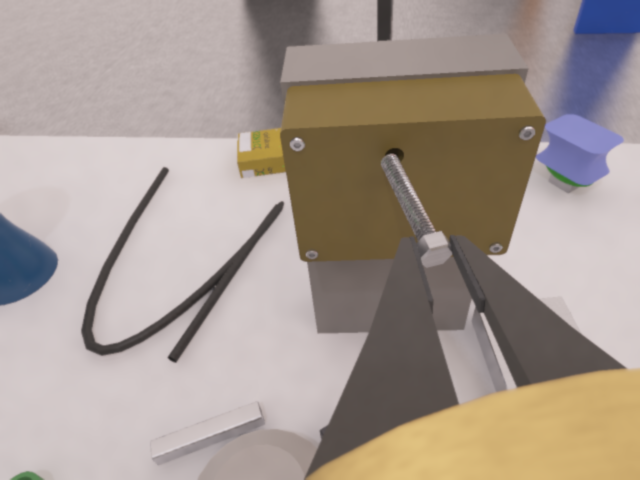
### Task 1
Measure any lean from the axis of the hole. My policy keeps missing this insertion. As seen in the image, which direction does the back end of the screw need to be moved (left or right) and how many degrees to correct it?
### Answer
Left, 14 degrees

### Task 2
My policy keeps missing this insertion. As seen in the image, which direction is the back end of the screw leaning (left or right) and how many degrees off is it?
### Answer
Right, 14 degrees

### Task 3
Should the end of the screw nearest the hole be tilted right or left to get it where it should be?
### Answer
right

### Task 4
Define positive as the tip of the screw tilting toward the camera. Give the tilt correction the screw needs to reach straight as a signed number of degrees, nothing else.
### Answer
-11

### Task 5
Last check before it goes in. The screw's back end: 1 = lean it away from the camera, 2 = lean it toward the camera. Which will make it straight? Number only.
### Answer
2

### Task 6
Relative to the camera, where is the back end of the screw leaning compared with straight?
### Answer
Away from the camera

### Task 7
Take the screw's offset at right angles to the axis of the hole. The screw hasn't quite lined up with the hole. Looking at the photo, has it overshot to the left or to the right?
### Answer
It has overshot to the left.
